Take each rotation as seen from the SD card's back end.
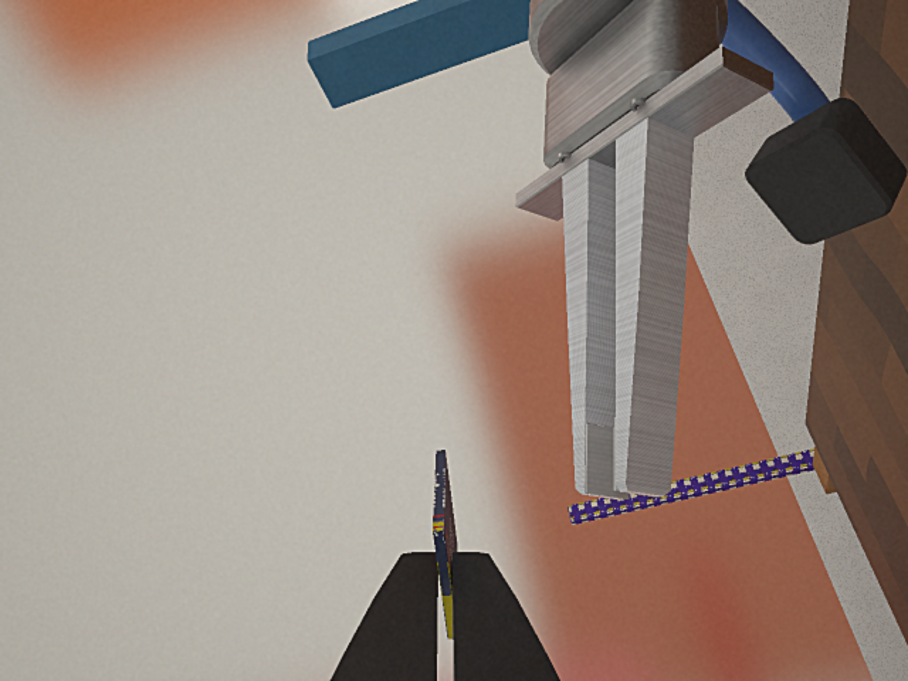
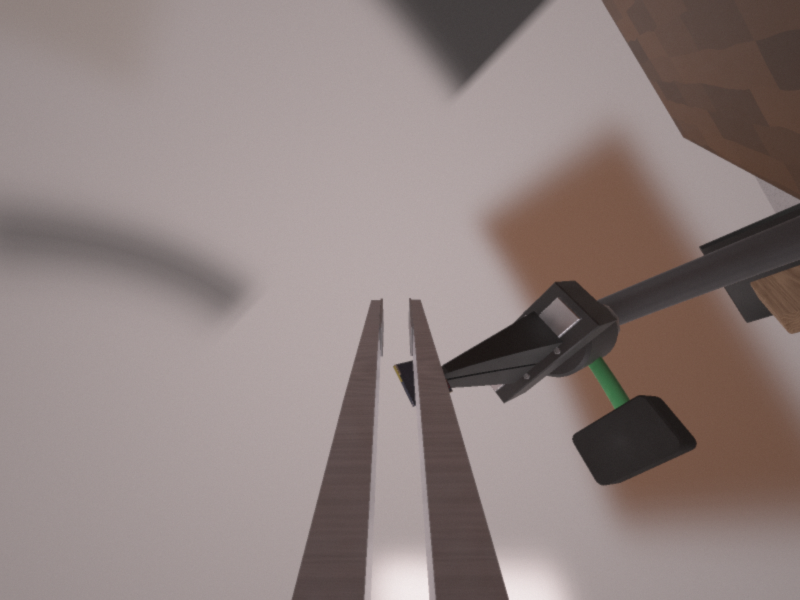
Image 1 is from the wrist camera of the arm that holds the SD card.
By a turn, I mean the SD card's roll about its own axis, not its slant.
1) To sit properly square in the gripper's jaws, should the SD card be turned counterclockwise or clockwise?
clockwise

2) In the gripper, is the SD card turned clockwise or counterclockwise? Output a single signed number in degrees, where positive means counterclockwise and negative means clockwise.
7
